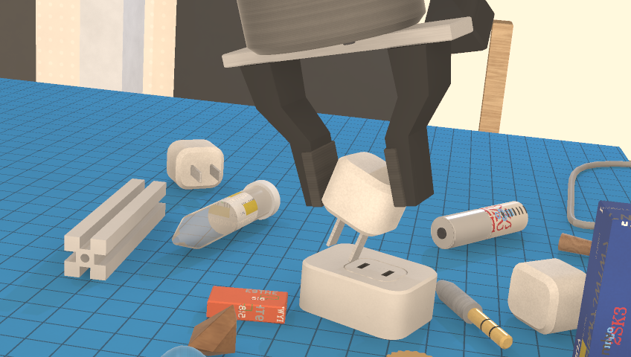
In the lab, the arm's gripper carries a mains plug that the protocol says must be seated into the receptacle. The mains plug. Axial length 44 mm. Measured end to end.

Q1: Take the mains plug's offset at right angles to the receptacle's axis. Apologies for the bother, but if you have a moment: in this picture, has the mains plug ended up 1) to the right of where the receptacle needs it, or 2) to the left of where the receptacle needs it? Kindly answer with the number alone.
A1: 2
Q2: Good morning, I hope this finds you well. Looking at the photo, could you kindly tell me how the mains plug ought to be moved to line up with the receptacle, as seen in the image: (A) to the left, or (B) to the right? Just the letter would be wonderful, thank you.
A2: B
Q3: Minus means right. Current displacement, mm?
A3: 16 mm
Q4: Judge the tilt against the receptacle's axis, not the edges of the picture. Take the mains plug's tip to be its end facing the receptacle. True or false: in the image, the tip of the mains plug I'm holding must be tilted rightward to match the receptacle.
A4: True
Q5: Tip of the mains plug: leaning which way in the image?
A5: Left
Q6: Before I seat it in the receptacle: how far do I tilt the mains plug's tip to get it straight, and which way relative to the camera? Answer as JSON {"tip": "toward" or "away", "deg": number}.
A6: {"tip": "toward", "deg": 7}
